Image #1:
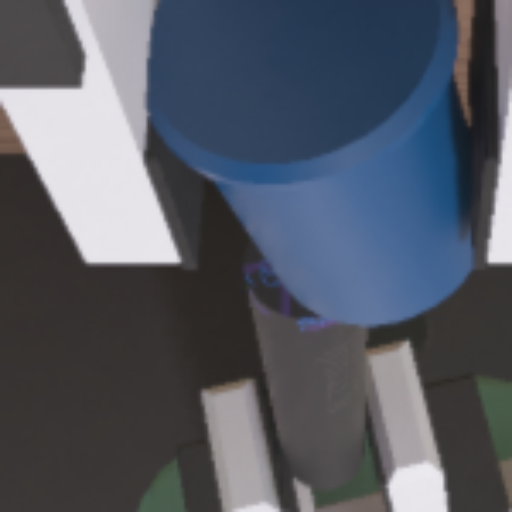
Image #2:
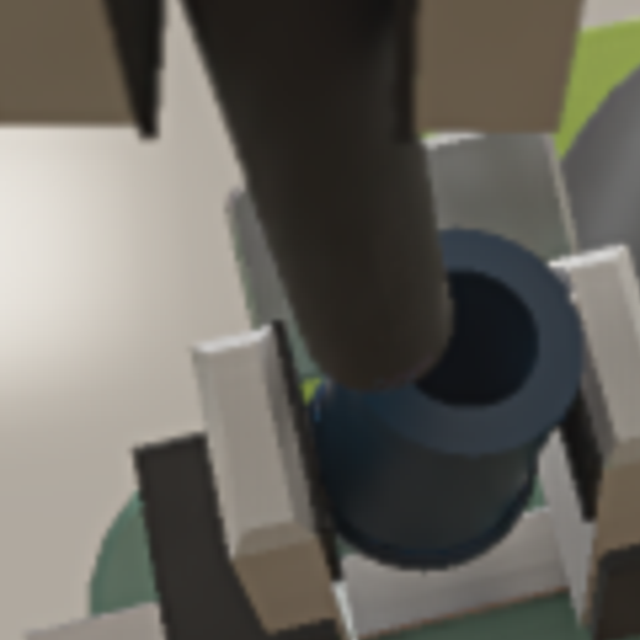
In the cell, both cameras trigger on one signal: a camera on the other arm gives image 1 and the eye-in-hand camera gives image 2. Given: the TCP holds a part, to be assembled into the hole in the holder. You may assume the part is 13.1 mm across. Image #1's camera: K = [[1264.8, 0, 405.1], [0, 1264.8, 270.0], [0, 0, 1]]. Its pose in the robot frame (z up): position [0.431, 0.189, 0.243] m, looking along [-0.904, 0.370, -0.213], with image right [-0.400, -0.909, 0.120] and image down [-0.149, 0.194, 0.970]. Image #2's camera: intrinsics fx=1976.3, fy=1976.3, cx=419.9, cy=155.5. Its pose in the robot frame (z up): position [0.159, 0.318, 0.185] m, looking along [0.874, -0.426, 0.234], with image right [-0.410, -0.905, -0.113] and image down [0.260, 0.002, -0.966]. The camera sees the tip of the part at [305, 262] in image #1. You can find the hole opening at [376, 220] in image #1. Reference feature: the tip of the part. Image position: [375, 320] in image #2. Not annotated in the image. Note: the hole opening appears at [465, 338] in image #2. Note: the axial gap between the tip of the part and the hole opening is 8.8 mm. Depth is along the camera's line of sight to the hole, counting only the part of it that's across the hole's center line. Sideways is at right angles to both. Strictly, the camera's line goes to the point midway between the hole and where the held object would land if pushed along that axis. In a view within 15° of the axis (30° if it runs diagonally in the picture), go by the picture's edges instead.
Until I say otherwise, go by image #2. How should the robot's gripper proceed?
Swing the part's back end 10 degrees to the right and 7 degrees further from the camera, pivoting on its tip. Shift the part 8.0 mm to the right and 5.3 mm further from the camera. Then slide it straight in.
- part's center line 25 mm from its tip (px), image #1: [313, 345]
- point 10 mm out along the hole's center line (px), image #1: [395, 263]
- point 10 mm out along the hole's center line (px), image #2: [483, 293]
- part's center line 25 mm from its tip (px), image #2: [346, 205]
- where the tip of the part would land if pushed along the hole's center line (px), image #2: [364, 358]
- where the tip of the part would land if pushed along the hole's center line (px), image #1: [283, 225]
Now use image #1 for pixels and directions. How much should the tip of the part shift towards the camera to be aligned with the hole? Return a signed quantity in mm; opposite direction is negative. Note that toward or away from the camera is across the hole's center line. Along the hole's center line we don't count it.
4.6
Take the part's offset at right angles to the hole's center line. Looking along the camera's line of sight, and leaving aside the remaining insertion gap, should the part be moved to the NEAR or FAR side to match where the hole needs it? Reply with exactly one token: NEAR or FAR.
NEAR
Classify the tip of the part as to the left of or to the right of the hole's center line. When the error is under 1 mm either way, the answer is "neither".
left
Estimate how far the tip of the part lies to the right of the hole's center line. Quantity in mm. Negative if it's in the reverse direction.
-8.5
